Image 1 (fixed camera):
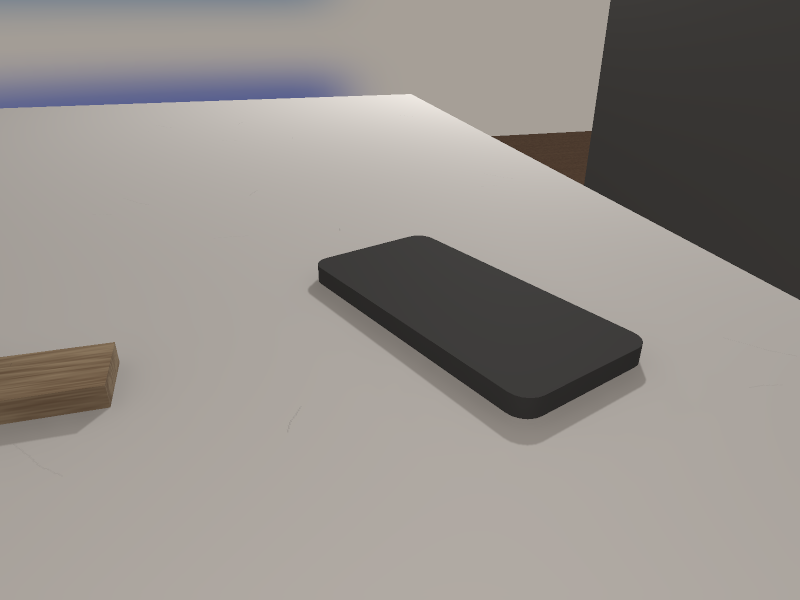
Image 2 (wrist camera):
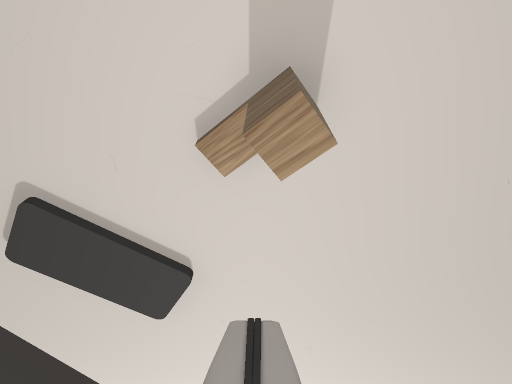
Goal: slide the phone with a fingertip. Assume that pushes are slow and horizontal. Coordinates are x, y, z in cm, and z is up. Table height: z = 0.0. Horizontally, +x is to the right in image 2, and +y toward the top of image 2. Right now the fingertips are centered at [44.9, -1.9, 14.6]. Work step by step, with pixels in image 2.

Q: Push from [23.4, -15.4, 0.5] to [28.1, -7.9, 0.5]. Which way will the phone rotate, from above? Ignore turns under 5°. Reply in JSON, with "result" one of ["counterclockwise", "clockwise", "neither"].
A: Center of mass: [102, 264]
Path: [44, 287] to [68, 227]
Looking along the push, its line passes 3.9 cm left of the center of mass.
Pushing on the left turns it clockwise.
Answer: {"result": "clockwise"}
